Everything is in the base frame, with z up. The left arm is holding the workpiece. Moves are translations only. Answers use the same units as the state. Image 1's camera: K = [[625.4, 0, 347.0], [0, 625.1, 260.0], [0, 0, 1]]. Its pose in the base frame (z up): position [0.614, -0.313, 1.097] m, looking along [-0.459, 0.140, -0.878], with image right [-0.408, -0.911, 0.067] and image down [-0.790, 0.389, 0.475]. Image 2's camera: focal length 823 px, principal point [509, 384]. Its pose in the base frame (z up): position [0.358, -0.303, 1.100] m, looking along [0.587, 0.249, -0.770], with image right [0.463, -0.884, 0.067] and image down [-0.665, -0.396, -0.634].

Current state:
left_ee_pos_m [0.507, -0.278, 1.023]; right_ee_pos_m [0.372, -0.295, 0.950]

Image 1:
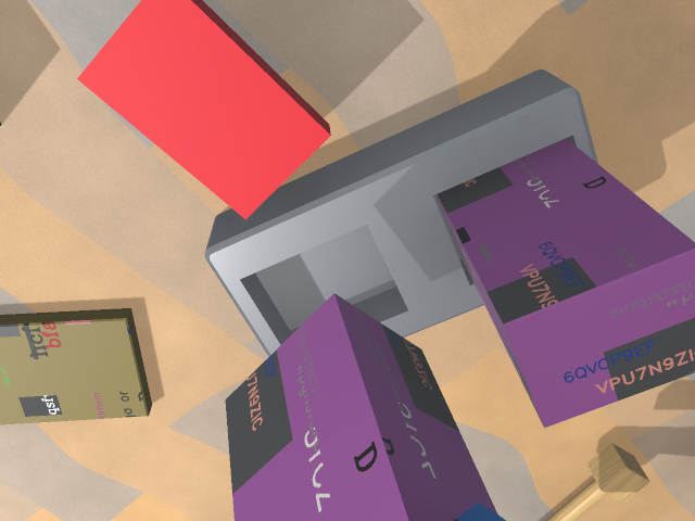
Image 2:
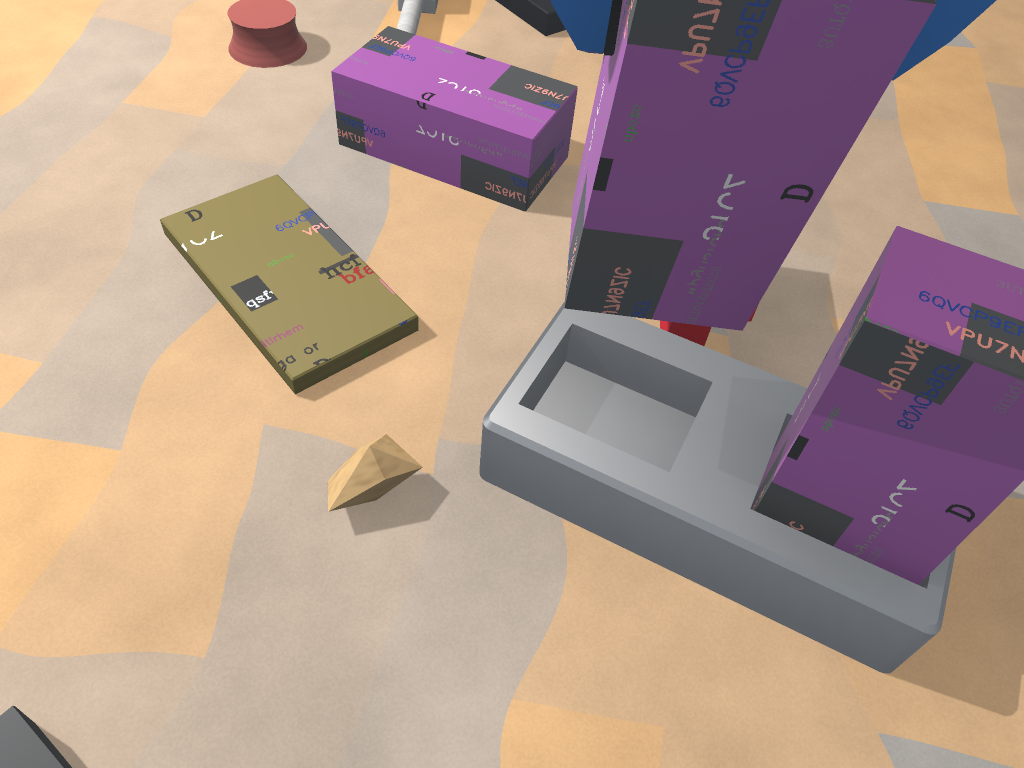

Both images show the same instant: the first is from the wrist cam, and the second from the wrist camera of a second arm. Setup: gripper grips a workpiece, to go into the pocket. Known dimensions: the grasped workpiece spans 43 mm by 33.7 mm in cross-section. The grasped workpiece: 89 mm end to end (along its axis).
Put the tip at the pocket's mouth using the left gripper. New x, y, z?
[0.503, -0.278, 0.977]
